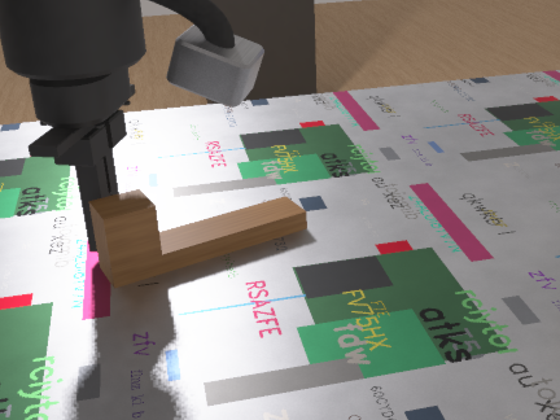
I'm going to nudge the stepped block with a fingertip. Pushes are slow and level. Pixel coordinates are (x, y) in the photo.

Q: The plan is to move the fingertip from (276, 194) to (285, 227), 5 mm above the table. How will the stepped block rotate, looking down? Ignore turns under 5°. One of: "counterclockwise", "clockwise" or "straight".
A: clockwise
